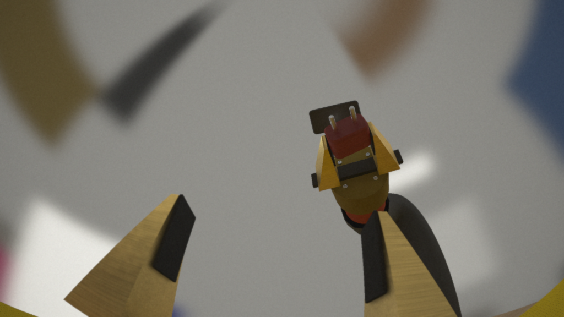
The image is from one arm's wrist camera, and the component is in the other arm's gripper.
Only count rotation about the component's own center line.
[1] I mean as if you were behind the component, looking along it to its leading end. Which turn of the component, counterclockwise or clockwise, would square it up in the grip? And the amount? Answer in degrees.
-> 11° counterclockwise
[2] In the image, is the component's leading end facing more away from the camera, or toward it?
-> toward
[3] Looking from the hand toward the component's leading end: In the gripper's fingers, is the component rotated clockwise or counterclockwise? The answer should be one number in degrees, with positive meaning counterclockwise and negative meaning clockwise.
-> -11
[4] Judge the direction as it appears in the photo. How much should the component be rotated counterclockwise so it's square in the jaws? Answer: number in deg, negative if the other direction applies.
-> -11
